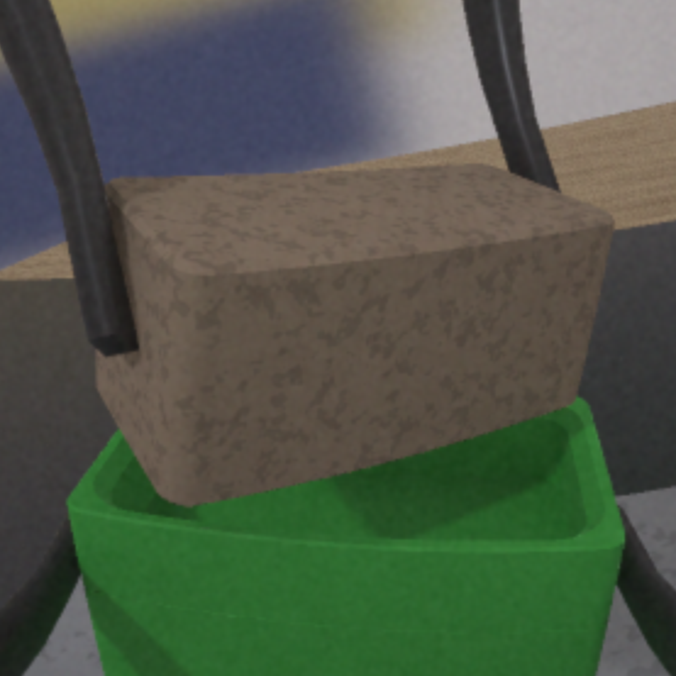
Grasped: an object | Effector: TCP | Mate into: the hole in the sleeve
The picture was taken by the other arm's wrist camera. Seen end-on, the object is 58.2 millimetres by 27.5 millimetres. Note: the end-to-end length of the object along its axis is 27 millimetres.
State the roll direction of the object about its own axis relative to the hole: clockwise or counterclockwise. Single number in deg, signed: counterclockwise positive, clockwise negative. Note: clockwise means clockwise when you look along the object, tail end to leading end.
38.4

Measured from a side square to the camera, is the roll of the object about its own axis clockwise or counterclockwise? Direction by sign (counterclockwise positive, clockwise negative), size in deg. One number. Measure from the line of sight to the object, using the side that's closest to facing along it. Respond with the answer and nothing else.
35.6

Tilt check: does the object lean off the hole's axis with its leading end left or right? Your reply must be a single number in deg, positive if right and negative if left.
-7.1

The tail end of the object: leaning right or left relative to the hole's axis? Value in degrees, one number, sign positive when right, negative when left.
7.1

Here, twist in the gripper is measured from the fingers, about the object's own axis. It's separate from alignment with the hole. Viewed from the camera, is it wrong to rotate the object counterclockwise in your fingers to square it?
No

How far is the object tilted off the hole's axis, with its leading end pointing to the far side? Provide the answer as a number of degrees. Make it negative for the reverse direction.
0.8

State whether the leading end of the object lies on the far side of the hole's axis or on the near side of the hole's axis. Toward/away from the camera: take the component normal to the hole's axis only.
near side

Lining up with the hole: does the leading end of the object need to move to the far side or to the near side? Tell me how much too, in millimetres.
4.7 mm to the far side
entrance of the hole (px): [351, 458]
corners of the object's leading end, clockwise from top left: [97, 383], [457, 329], [576, 403], [172, 509]
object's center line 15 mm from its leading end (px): [361, 299]
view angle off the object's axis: 59.4°
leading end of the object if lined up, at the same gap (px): [351, 386]
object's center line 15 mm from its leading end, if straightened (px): [346, 297]
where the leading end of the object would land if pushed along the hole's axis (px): [347, 477]
